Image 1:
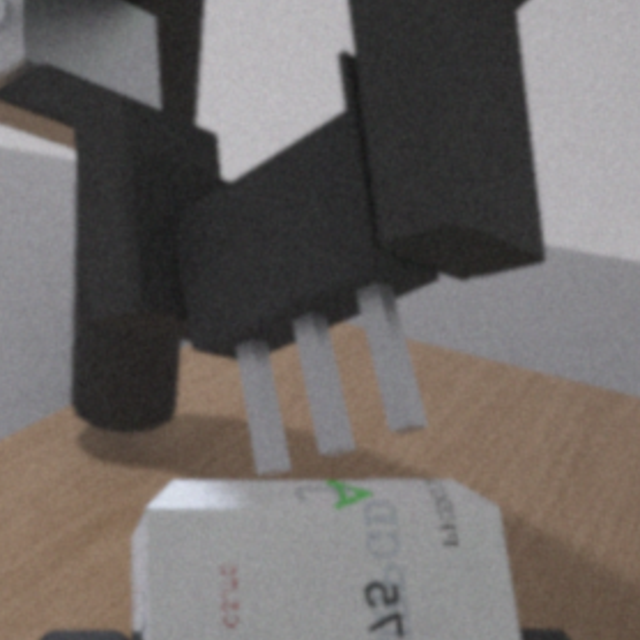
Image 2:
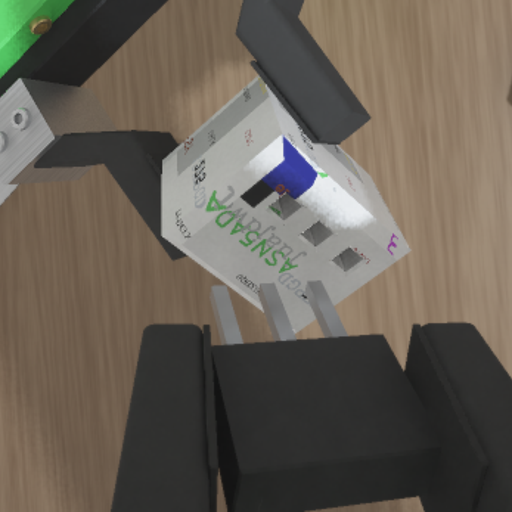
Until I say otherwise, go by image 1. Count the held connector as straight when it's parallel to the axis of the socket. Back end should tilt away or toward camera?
toward

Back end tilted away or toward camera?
away

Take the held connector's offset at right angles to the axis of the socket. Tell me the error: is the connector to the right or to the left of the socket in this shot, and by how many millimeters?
To the right, 11.1 millimeters

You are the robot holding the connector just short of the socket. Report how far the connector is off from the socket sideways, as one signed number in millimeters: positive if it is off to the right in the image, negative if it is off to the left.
+11.1 mm

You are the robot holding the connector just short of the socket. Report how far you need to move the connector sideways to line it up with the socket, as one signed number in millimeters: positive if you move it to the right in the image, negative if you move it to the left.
-11.1 mm

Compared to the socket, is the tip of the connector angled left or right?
Right.

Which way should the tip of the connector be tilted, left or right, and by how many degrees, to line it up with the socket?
Left, 6 degrees

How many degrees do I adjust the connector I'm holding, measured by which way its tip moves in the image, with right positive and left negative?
-6°
